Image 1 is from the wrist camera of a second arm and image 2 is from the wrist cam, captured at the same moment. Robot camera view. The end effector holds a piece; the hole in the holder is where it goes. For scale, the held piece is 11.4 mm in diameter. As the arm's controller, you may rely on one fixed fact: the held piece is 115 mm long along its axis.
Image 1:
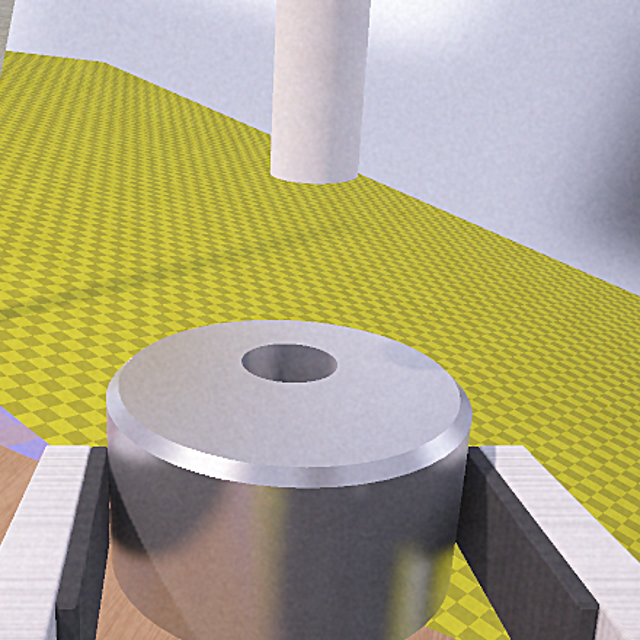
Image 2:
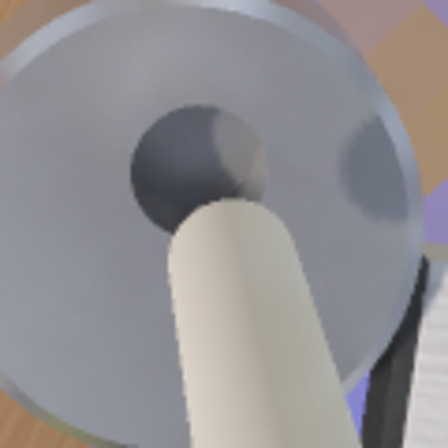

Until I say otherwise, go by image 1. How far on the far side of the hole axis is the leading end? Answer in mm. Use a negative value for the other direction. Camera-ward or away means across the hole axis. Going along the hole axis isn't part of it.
-1

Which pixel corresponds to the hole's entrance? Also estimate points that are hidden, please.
(289,362)

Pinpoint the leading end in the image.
(313,173)

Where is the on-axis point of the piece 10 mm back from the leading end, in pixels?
(318,94)

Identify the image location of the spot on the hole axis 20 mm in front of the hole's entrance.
(296,227)

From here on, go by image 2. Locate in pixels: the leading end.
(232,261)

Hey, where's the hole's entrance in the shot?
(199,173)

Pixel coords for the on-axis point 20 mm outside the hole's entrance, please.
(209,222)

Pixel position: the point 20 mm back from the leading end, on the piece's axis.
(247,325)

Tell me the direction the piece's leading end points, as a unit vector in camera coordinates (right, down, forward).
[-0.01, -0.29, 0.96]

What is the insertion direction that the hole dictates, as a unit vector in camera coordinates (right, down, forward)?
[-0.01, -0.29, 0.96]

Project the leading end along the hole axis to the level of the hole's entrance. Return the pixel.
(215,189)

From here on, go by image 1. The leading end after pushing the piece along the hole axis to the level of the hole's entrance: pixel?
(303,366)
